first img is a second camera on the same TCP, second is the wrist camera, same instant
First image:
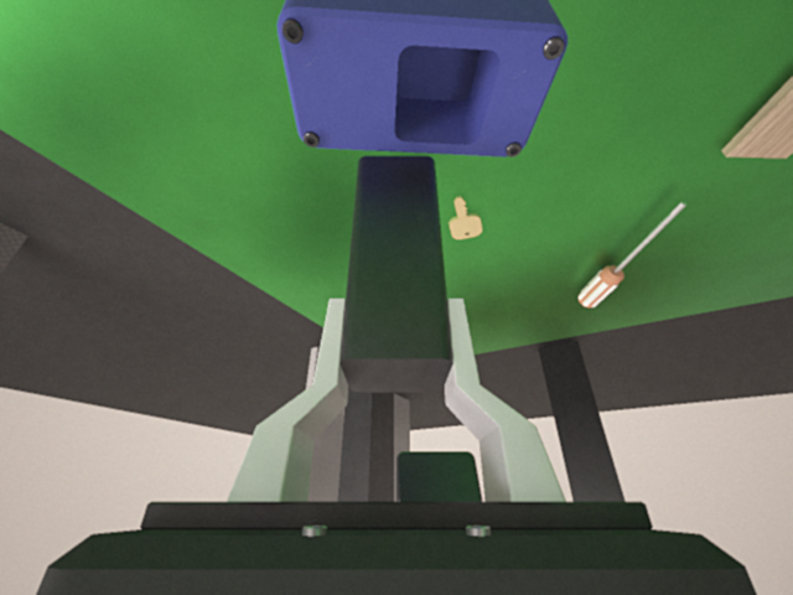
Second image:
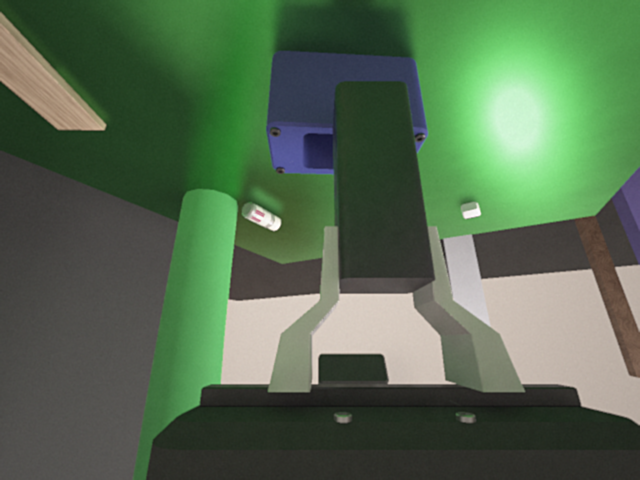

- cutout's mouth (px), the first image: (442, 101)
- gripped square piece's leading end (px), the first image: (396, 187)
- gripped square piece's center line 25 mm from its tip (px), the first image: (396, 228)
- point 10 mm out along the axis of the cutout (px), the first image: (444, 116)
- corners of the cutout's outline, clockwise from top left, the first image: (398, 44), (504, 50), (477, 145), (393, 141)
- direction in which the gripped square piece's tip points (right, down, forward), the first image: [0.00, -0.86, 0.52]
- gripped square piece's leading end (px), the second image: (366, 110)
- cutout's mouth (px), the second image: (330, 153)
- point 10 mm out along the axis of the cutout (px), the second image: (330, 166)
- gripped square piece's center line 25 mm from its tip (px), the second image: (369, 151)
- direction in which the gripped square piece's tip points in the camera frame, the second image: [0.00, -0.94, 0.35]
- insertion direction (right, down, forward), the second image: [0.00, -0.94, 0.35]
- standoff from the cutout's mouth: 3 mm
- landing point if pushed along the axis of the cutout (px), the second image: (366, 105)
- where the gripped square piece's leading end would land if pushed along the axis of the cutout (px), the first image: (396, 182)
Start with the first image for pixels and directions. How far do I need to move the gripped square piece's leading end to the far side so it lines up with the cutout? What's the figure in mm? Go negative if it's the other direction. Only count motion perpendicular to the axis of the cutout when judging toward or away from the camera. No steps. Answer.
-36
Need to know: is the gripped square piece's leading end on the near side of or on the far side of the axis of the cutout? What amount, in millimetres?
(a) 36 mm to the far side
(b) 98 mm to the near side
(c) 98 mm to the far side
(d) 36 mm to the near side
a
